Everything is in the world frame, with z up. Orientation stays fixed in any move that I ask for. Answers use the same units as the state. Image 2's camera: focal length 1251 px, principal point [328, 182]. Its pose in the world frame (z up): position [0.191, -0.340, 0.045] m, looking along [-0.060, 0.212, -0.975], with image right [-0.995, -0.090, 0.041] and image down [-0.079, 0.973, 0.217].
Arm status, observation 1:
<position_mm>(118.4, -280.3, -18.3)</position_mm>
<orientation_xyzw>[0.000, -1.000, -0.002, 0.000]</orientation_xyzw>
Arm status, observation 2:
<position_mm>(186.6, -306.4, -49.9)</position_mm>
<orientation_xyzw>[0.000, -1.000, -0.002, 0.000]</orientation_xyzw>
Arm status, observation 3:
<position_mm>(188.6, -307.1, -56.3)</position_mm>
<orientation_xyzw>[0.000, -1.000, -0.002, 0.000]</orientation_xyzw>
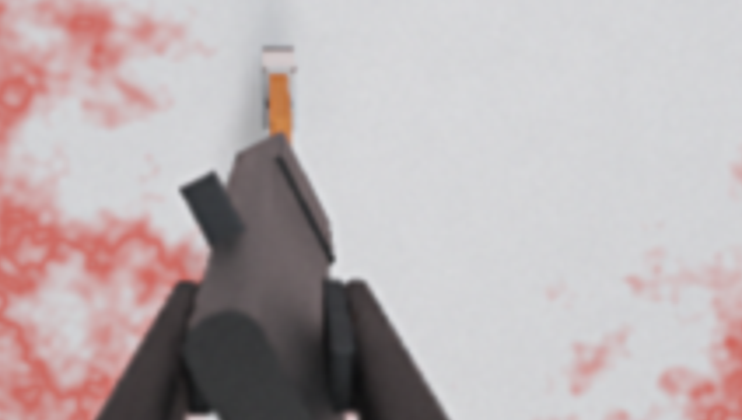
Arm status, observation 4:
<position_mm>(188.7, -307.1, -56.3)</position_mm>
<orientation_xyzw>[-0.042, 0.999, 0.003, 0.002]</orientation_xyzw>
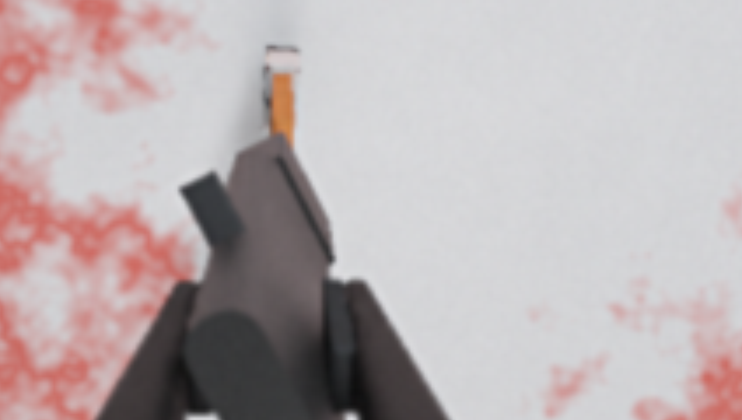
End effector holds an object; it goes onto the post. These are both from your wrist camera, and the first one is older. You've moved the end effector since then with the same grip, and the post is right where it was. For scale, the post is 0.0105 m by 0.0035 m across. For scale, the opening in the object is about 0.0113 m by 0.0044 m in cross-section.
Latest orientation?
[-0.042, 0.999, 0.003, 0.002]
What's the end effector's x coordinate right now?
188.7 mm
